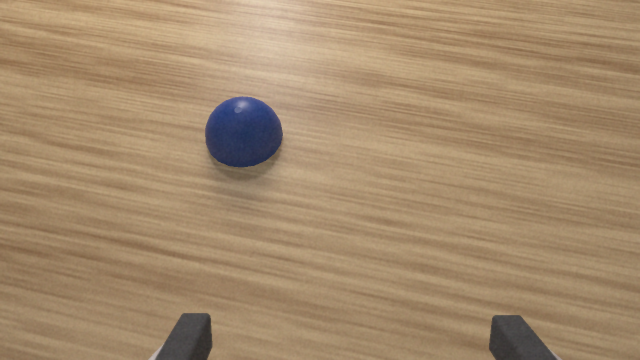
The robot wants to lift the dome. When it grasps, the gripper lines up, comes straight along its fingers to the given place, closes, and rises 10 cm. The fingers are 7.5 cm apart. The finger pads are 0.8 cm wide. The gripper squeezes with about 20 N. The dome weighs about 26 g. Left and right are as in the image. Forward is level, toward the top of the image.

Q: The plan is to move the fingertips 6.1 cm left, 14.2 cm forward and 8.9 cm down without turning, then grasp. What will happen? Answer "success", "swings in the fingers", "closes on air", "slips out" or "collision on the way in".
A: closes on air
